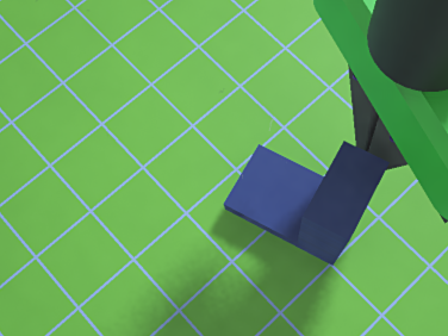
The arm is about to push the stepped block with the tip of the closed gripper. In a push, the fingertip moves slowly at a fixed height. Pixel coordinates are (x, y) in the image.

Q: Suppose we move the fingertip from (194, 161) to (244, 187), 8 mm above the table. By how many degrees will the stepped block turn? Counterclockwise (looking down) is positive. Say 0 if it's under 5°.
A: 0
